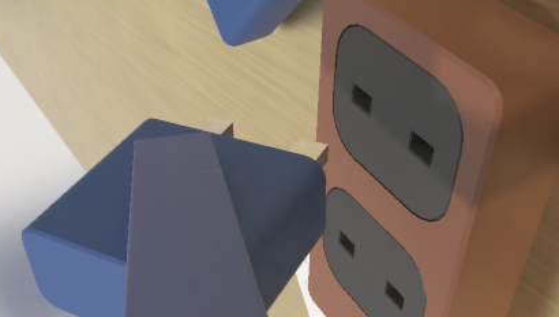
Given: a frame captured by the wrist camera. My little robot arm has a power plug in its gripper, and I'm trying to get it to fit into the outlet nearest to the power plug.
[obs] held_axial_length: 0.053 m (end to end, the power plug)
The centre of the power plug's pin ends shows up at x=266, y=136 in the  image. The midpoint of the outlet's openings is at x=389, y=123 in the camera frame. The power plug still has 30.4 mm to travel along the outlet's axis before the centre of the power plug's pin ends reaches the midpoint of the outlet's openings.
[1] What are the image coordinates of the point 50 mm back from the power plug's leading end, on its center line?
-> x=130, y=288
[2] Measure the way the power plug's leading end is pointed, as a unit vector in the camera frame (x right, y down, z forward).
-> [0.54, -0.61, 0.58]
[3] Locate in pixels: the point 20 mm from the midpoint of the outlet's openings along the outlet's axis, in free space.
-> x=313, y=151
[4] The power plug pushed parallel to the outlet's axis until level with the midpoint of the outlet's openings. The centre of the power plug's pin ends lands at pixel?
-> x=387, y=93
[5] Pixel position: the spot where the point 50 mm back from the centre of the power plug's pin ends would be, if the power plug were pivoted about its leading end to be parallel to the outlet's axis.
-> x=42, y=218
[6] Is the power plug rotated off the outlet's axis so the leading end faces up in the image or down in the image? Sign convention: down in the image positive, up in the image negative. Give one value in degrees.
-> -20
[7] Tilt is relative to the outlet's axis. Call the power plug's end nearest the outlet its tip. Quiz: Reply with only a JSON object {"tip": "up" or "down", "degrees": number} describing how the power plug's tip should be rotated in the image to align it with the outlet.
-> {"tip": "down", "degrees": 20}
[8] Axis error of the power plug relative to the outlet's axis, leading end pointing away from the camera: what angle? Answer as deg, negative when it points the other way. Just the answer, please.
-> 27
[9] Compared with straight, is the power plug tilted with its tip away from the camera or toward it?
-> It's tilted with its tip away from the camera.
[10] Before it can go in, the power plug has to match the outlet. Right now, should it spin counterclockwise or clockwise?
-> clockwise
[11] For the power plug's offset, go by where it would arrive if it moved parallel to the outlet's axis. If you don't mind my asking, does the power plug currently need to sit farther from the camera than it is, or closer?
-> farther
